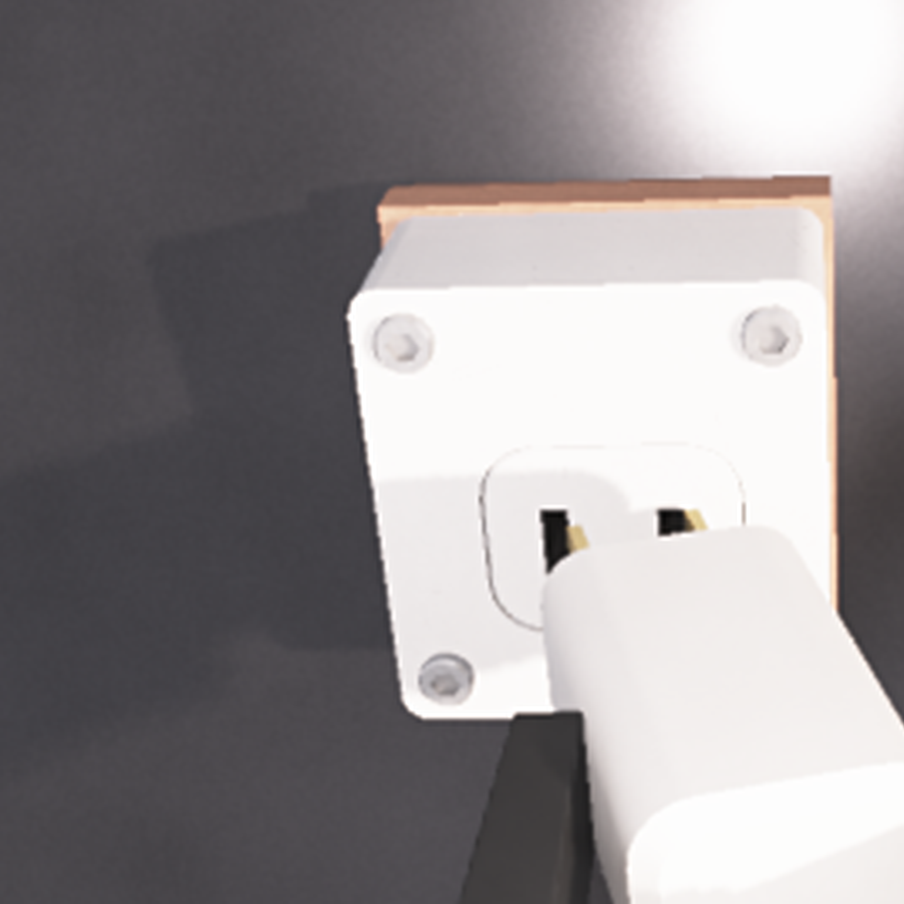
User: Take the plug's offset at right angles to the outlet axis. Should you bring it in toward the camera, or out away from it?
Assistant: Out away from it

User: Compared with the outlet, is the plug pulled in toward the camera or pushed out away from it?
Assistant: Pulled in

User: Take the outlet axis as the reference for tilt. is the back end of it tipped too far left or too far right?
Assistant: right

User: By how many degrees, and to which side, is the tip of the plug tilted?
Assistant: 15° to the left

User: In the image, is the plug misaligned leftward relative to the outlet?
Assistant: No

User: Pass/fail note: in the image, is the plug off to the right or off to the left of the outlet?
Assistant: Off to the right

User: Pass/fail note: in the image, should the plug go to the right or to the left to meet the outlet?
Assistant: To the left

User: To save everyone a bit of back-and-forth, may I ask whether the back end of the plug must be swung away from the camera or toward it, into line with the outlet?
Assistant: Away

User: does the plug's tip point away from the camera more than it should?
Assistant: yes

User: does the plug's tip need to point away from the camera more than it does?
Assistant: no
